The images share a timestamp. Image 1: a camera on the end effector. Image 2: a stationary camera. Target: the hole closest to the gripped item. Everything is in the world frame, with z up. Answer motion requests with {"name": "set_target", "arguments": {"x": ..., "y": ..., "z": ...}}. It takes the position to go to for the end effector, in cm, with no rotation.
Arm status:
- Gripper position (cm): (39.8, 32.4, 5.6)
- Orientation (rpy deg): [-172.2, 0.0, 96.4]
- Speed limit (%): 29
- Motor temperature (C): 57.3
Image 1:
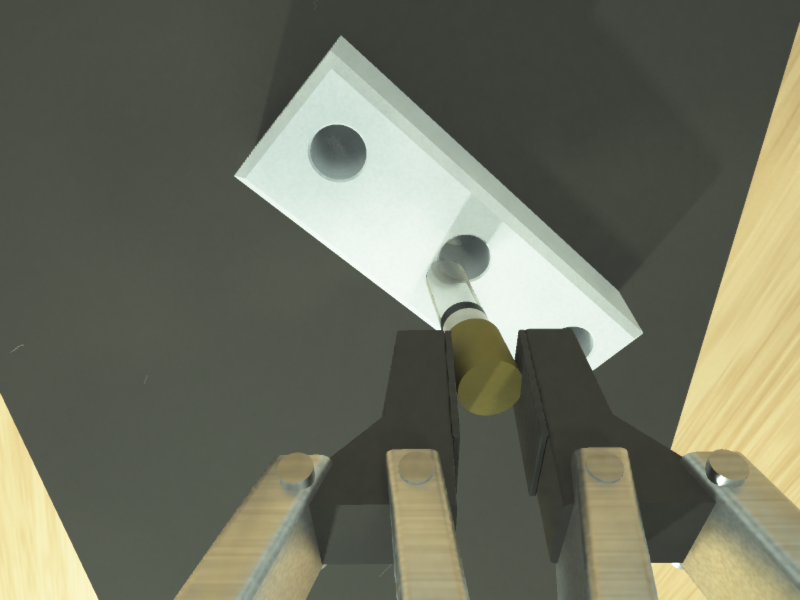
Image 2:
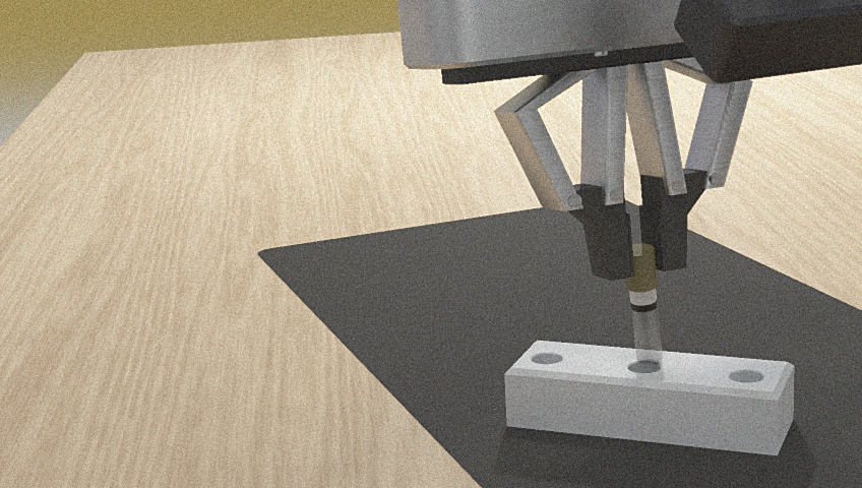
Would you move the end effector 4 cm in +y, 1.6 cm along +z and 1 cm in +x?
{"name": "set_target", "arguments": {"x": 40.8, "y": 36.4, "z": 7.2}}
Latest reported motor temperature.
57.3 C
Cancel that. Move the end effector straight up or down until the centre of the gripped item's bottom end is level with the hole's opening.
{"name": "set_target", "arguments": {"x": 39.8, "y": 32.4, "z": 5.5}}
